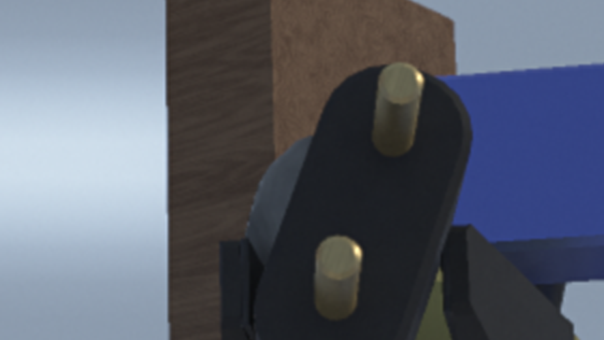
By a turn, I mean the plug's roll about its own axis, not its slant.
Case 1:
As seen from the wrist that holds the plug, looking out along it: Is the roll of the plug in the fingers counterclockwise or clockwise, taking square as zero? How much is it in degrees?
Counterclockwise, 21°
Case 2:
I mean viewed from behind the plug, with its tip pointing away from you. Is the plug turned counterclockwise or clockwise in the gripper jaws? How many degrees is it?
Counterclockwise, 21°
